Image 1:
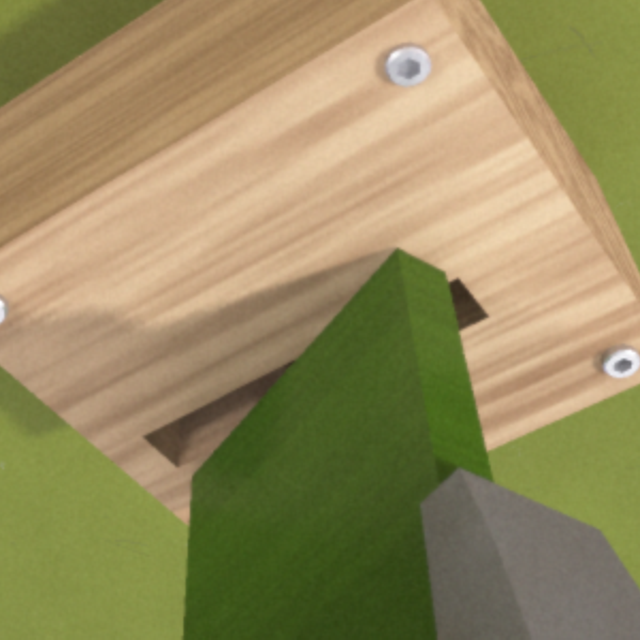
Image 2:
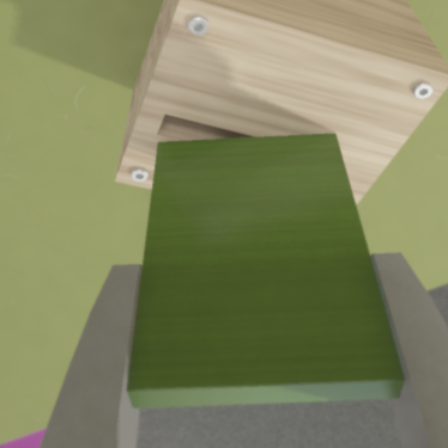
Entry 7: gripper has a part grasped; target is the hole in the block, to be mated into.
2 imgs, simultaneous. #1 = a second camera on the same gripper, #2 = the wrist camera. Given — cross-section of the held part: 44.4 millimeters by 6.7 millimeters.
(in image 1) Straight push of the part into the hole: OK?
Not yet. Turn the part 23 degrees clockwise, as seen from its rear end. Then slide it straight in.
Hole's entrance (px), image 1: (308, 379)
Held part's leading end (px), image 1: (309, 380)
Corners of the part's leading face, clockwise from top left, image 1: (396, 246), (445, 270), (236, 492), (191, 474)
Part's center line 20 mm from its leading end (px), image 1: (318, 523)
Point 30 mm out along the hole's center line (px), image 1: (322, 610)
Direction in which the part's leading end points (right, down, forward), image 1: [-0.01, -0.55, 0.84]
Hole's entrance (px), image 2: (246, 145)
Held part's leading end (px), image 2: (246, 146)
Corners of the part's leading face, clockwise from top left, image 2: (157, 141), (335, 132), (334, 151), (161, 159)
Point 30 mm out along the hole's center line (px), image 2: (254, 254)
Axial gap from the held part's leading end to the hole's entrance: 0.2 mm
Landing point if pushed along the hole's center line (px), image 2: (246, 145)
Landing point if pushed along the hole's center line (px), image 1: (309, 379)
